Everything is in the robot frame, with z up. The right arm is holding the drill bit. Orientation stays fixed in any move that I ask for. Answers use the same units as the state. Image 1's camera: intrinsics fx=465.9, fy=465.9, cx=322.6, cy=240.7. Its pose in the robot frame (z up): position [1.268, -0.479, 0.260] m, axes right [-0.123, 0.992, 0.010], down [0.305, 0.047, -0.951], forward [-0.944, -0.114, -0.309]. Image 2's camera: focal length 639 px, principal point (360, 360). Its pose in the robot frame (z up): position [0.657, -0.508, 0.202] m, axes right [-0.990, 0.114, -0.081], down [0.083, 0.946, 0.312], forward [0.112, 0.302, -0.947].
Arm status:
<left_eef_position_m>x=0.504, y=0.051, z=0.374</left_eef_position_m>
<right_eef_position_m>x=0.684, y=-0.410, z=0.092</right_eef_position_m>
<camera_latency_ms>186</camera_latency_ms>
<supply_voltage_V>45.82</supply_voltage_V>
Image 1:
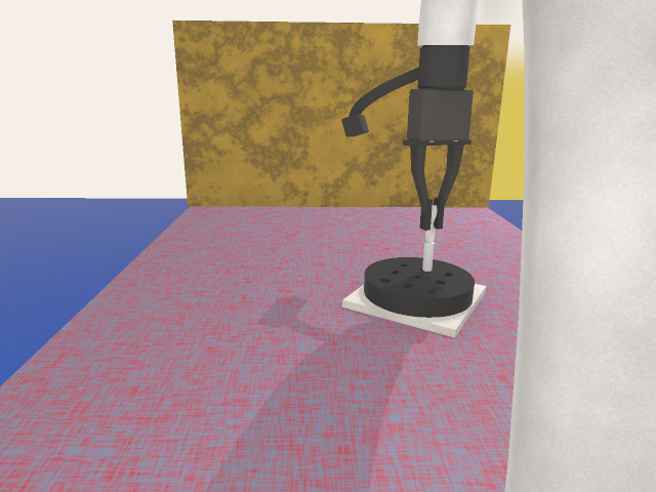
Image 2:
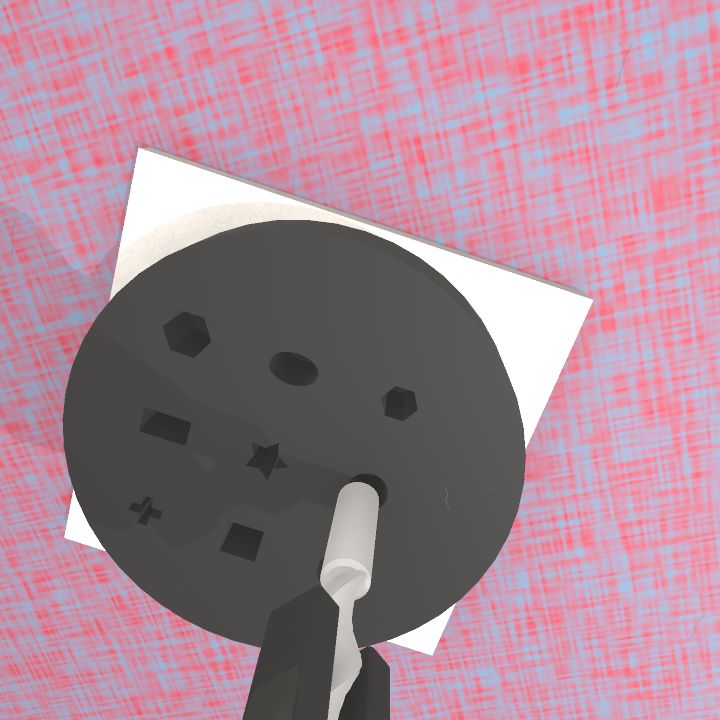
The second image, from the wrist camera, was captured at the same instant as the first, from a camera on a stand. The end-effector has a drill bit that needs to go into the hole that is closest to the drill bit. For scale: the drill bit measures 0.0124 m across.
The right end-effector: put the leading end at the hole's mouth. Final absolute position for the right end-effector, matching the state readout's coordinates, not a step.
x=0.681, y=-0.412, z=0.092
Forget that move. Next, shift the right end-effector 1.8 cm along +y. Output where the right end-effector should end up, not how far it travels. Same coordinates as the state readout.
x=0.684, y=-0.392, z=0.092
